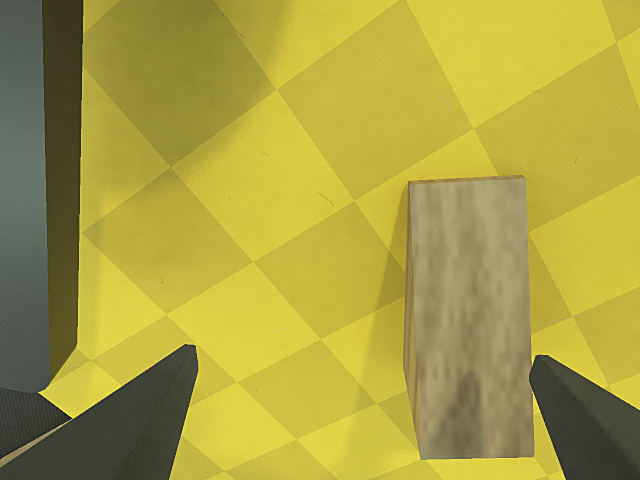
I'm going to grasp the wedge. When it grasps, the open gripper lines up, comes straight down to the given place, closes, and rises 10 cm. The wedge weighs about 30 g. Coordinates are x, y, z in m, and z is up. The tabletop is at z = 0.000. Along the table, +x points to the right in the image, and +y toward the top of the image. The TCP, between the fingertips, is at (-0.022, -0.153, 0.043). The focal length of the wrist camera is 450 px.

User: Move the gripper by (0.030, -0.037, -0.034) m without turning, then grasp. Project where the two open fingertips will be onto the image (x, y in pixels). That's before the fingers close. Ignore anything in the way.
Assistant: (323, 369) and (556, 376)

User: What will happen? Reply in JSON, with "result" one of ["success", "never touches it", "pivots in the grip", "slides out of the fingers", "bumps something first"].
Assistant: {"result": "success"}

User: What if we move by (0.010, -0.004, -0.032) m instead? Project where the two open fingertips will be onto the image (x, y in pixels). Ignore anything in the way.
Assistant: (259, 293) and (521, 301)

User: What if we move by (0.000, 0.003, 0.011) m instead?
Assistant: (181, 381) and (555, 392)
